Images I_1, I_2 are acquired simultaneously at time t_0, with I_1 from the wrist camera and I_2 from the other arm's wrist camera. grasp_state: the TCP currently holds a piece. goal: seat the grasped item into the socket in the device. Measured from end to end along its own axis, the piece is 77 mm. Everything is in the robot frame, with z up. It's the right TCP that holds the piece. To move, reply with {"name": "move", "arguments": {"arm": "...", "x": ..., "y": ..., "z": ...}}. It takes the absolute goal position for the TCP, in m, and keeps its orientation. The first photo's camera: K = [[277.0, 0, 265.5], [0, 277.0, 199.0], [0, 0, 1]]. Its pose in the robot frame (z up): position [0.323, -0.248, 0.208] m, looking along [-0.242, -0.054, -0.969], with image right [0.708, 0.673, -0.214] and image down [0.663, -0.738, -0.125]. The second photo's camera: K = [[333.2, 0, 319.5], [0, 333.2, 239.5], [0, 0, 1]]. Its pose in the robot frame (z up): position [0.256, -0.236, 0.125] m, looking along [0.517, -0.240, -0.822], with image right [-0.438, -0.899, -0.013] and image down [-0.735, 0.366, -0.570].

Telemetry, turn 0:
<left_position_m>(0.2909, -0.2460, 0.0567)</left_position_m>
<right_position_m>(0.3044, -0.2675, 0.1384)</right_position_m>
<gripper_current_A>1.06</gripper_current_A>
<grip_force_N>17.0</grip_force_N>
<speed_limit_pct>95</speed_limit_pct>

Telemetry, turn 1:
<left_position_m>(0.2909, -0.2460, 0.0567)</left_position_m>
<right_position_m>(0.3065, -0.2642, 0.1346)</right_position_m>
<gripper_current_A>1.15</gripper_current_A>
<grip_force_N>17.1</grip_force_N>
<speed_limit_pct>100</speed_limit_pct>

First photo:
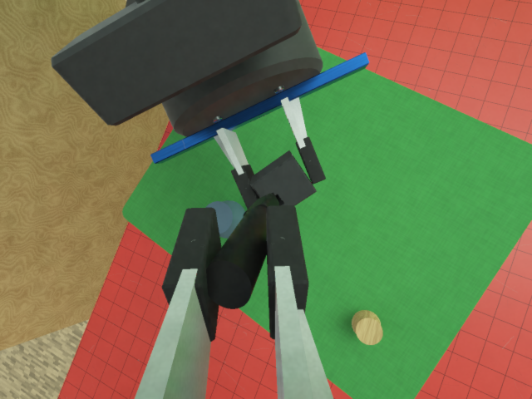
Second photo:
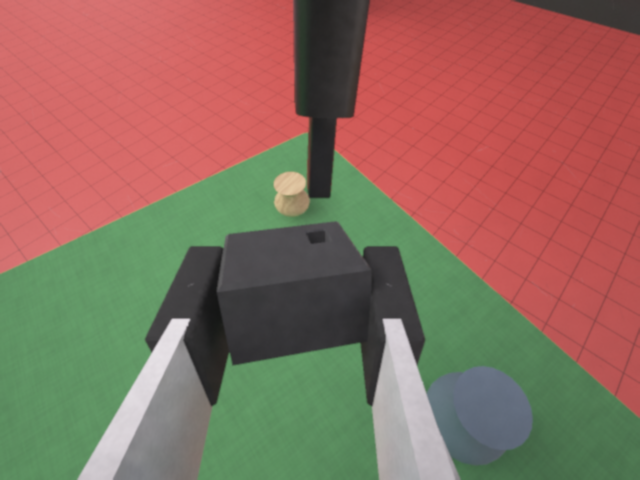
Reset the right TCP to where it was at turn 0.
{"name": "move", "arguments": {"arm": "right", "x": 0.3044, "y": -0.2675, "z": 0.1384}}
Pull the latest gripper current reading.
1.15 A
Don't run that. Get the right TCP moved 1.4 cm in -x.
{"name": "move", "arguments": {"arm": "right", "x": 0.2925, "y": -0.2642, "z": 0.1346}}
